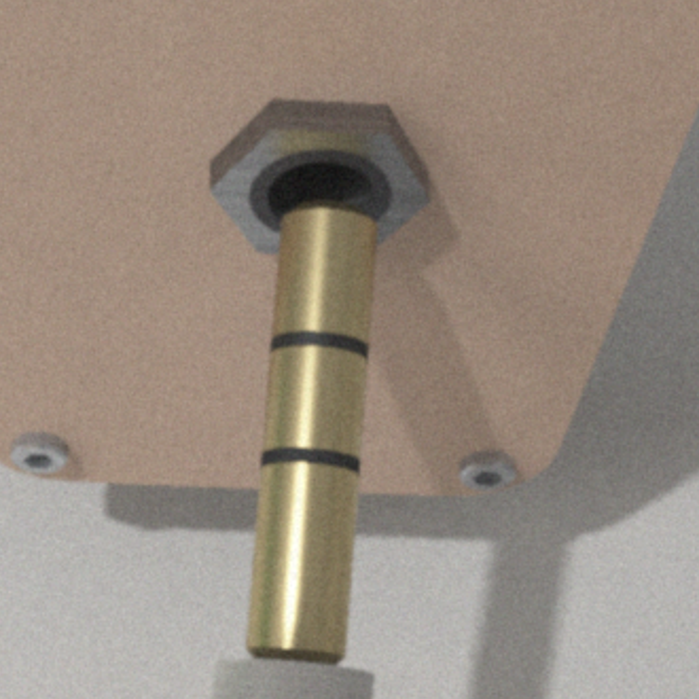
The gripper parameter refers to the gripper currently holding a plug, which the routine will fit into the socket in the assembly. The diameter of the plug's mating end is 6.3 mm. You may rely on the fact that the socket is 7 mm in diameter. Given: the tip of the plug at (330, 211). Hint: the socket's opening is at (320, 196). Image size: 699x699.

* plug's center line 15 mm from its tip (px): (312, 434)
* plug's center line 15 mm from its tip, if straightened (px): (335, 403)
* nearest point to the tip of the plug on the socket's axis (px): (320, 207)
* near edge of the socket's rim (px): (319, 161)
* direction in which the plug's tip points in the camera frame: [0.08, -0.98, 0.17]
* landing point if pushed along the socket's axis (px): (330, 200)
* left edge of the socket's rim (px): (266, 198)

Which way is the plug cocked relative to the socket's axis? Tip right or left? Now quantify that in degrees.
right, 5.6 deg

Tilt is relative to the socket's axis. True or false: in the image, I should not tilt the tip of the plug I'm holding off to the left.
False
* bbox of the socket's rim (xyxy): [266, 161, 374, 230]

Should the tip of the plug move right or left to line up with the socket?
left

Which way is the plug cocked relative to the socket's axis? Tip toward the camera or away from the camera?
toward

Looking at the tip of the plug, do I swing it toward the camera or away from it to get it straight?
Away
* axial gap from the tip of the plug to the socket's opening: 1 mm
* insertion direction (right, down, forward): [0.01, -0.87, 0.50]
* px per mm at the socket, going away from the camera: 9.8
